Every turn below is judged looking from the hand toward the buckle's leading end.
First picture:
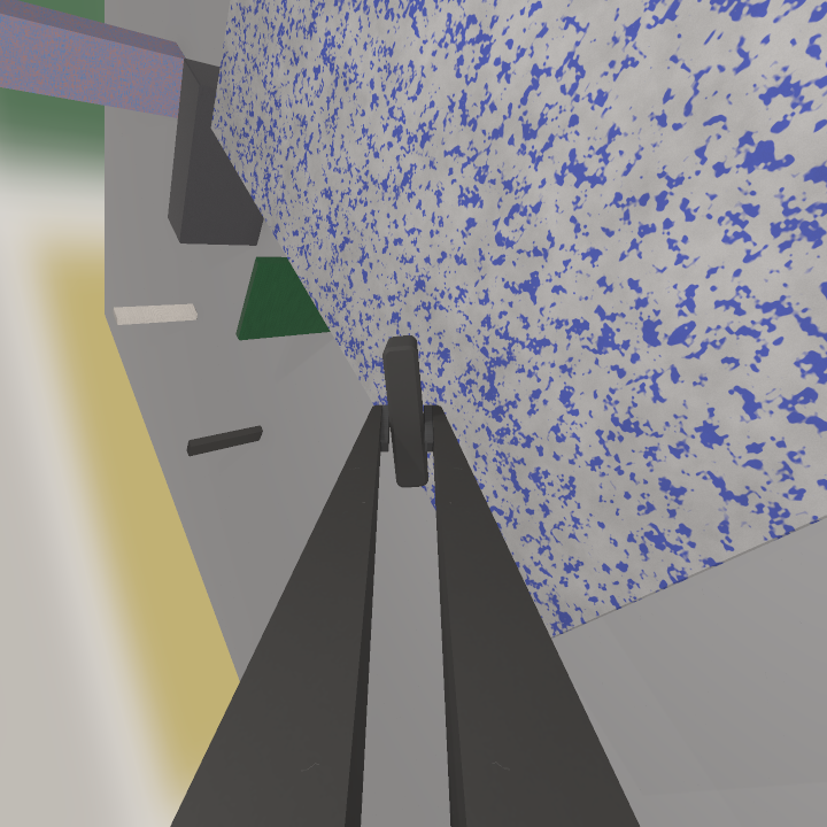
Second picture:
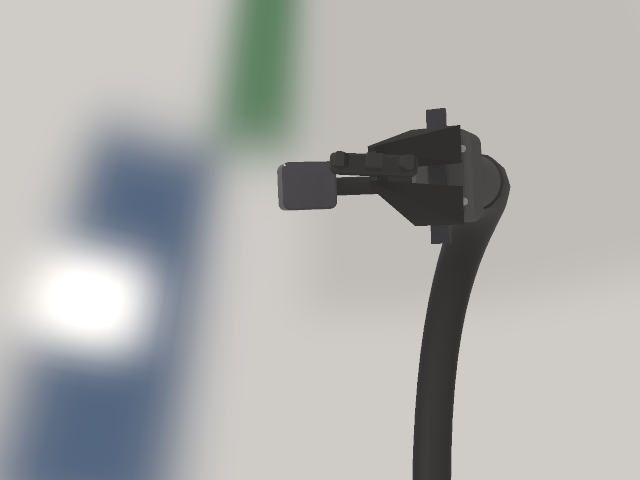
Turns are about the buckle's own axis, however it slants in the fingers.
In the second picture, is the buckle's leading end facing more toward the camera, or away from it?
toward

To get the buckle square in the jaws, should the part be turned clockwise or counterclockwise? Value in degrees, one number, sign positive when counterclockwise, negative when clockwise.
-6
